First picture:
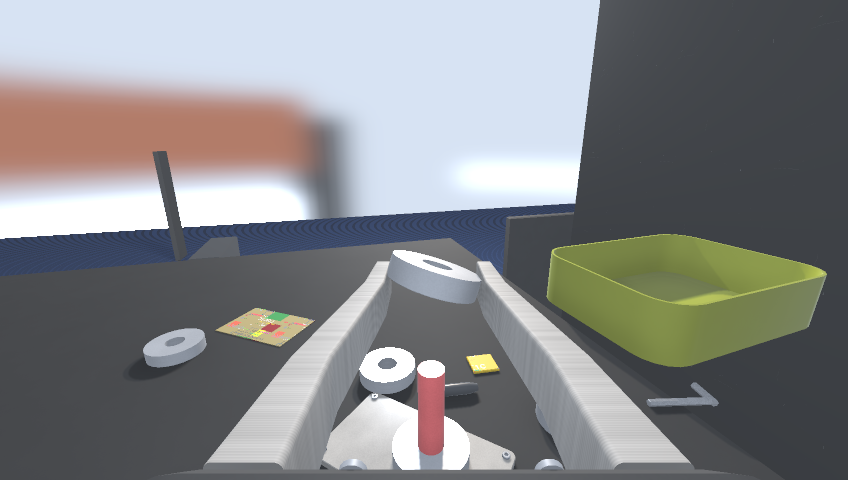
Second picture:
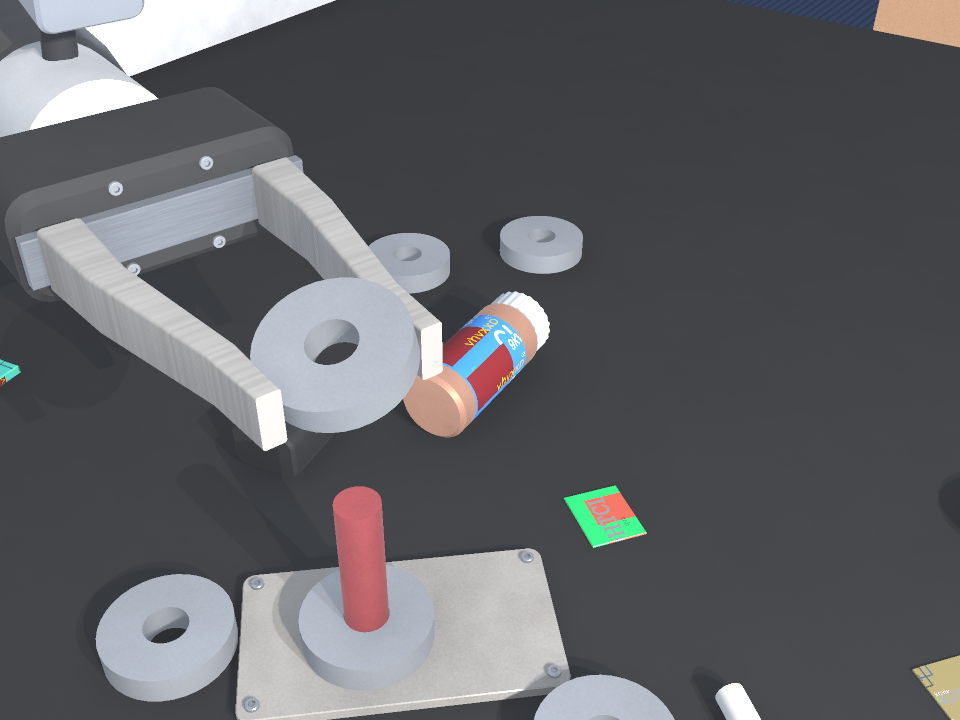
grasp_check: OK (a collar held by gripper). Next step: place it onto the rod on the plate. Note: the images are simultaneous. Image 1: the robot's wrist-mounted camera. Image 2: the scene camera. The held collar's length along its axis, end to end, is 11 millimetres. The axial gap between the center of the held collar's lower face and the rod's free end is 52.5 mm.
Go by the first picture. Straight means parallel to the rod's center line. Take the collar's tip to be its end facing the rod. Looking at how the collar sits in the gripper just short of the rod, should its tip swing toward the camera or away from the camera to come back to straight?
Its tip should swing 11° away from the camera.

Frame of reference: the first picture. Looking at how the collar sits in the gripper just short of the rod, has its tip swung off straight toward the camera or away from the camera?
Its tip has swung 11° toward the camera.

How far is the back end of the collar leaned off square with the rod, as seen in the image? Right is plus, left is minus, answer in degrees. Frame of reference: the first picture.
17°

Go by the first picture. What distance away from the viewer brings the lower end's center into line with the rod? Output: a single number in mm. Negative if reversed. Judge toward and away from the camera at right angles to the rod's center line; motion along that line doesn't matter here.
4
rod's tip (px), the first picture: [431, 368]
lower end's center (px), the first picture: [430, 285]
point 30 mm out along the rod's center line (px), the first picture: [431, 321]
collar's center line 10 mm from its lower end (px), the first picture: [436, 267]
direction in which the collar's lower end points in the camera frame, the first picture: [-0.29, 0.95, 0.09]
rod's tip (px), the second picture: [357, 503]
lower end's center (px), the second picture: [340, 364]
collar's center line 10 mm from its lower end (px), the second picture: [332, 344]
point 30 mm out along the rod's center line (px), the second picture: [351, 431]
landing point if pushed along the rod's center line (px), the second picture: [352, 495]
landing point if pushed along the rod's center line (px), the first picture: [430, 373]

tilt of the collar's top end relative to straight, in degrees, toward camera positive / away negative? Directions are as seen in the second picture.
+17°

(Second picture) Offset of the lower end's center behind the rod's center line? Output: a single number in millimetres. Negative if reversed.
4

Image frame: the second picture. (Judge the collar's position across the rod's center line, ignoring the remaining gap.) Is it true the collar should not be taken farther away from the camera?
Yes
